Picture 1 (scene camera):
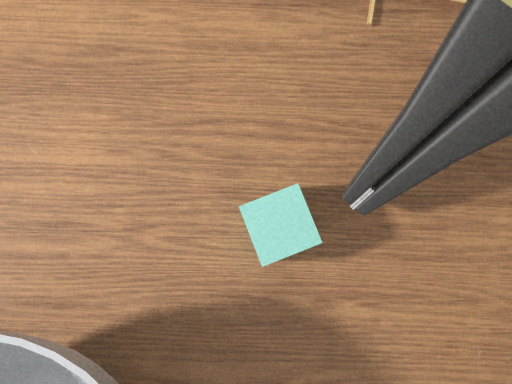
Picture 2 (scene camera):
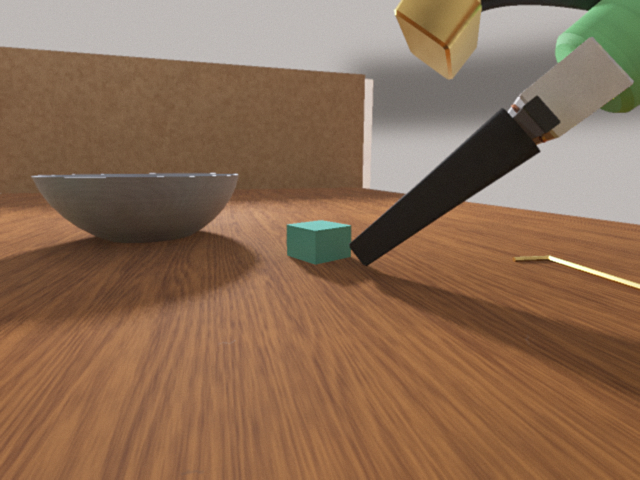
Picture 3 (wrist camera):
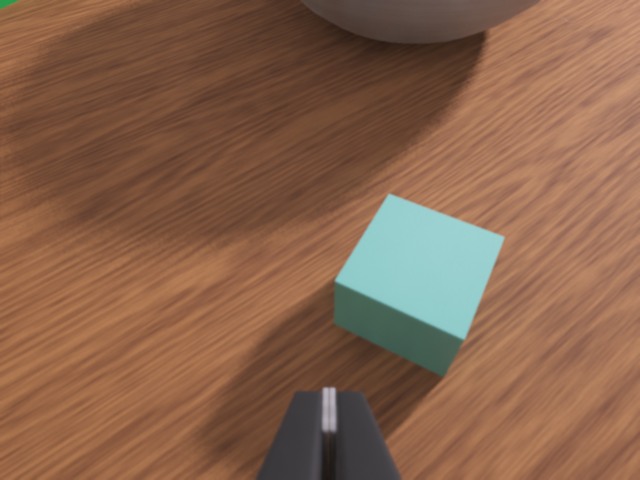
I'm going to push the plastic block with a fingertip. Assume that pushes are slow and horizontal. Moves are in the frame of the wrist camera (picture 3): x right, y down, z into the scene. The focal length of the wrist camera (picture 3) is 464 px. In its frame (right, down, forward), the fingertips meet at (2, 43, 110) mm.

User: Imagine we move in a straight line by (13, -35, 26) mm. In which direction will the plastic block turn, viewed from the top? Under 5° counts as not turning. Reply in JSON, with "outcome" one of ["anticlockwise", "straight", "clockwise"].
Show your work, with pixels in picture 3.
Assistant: The push goes from (328, 422) to (370, 268).
In picture 3, it goes mostly up.
The center of mass is at (415, 282).
The push's line passes left of the center of mass.
Pushing up, left of the center of mass, turns it clockwise.
Answer: {"outcome": "clockwise"}

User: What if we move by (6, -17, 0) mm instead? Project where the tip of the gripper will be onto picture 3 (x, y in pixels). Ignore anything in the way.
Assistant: (353, 351)

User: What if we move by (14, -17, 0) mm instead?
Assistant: (386, 350)

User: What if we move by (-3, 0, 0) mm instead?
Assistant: (316, 420)

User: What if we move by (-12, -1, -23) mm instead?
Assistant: (265, 467)
